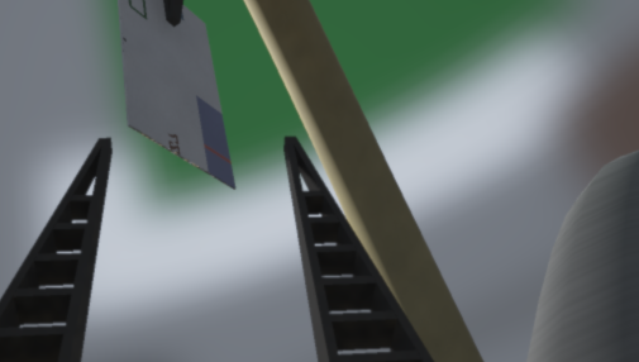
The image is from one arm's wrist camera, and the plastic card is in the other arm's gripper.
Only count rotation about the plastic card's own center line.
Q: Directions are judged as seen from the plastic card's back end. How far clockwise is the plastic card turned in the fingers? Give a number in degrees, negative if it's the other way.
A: 3
